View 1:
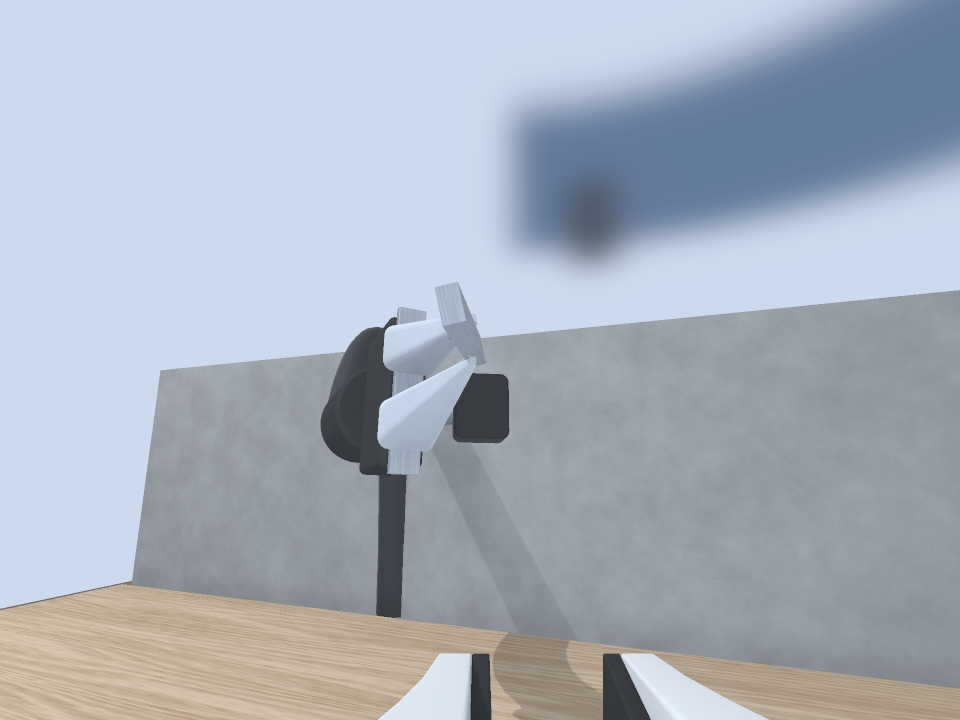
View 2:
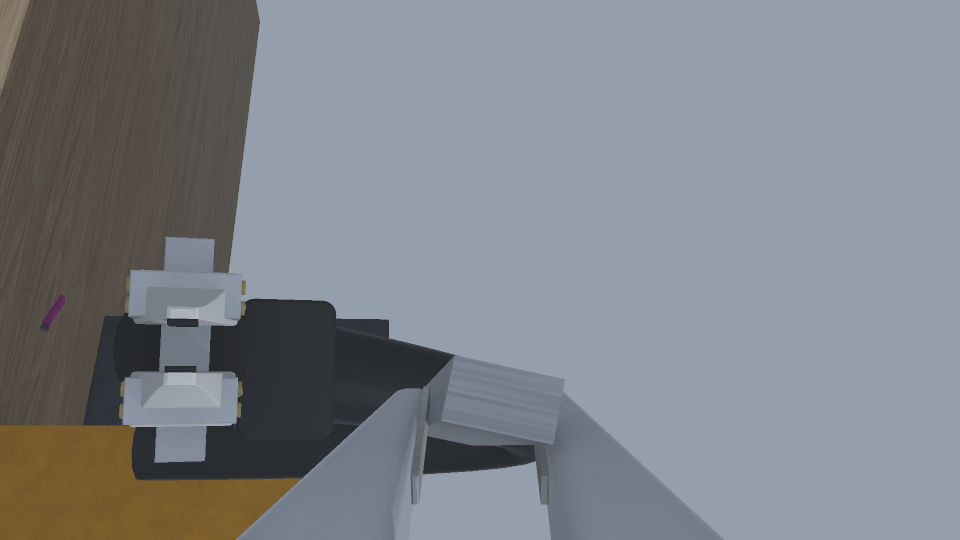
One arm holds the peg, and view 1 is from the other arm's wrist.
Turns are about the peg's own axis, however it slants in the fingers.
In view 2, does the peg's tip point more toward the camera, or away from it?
Away
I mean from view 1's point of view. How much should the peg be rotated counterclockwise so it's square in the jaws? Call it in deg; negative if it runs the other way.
-11.5
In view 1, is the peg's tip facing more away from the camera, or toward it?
Toward
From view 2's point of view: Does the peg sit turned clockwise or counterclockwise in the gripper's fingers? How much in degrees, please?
11.5° clockwise
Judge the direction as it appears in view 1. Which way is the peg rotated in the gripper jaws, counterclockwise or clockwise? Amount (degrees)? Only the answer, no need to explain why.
11.5° counterclockwise
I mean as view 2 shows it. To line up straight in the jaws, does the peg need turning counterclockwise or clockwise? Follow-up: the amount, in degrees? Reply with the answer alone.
11.5° counterclockwise
